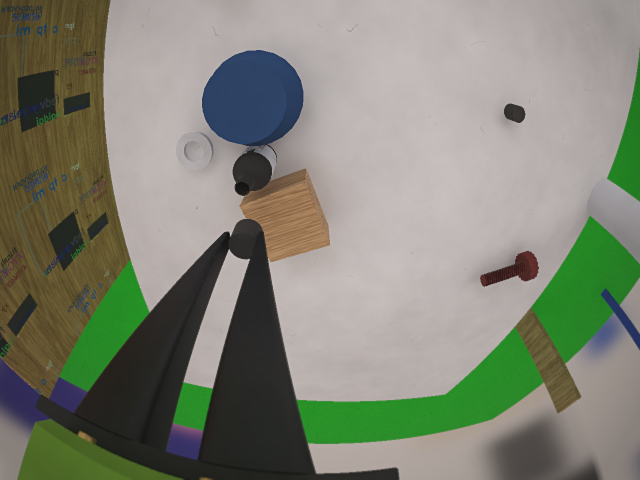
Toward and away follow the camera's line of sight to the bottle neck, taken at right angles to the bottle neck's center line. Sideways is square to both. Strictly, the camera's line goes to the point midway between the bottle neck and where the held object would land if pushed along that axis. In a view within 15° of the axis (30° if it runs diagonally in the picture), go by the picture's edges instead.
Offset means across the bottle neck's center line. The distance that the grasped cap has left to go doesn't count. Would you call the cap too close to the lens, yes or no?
No

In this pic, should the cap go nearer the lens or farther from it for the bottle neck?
Nearer

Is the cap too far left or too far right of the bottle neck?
right

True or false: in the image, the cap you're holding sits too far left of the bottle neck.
False

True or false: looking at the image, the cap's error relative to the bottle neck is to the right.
True
